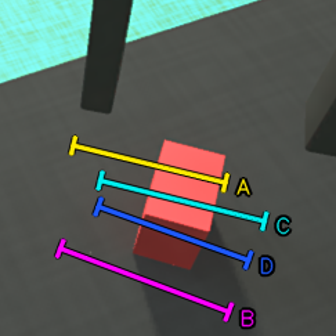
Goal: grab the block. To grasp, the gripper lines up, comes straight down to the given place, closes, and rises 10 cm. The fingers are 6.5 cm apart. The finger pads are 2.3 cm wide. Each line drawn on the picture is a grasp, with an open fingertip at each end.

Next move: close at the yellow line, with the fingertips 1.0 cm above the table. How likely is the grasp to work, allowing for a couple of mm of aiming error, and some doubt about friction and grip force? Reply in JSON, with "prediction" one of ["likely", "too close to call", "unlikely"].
{"prediction": "likely"}
